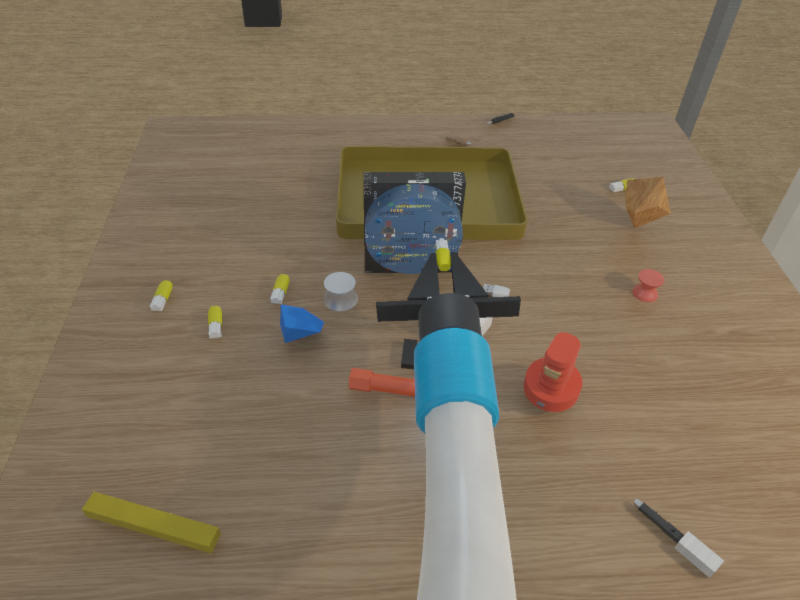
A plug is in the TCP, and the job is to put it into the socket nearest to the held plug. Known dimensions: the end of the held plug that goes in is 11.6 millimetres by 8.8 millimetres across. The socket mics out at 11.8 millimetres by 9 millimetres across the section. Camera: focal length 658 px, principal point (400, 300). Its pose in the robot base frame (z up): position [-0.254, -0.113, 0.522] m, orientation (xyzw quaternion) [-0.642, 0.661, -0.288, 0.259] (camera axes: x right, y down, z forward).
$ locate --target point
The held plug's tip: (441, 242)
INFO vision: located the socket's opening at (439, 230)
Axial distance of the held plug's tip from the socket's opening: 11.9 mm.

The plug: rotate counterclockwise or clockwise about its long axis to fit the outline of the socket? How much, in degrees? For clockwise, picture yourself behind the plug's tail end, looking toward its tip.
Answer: Hard to tell from this view: somewhere between 19 degrees clockwise and 9 degrees counterclockwise. A closer look or another angle would help.
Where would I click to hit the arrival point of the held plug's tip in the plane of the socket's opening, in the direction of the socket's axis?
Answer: (440, 235)
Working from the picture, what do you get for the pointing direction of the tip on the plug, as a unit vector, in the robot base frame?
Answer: [1.00, 0.00, 0.00]
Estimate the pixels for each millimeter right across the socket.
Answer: 0.9
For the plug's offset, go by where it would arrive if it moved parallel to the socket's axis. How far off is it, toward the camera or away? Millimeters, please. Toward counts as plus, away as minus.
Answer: -6 mm
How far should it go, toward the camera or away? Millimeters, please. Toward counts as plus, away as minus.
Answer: +6 mm
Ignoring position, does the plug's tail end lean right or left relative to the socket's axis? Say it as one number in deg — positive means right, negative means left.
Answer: 0
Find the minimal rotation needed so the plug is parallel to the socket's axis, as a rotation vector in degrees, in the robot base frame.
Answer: [0, 0, 0]
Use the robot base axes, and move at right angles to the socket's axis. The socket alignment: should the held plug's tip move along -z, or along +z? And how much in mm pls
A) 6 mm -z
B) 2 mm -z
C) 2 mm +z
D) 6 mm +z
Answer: D
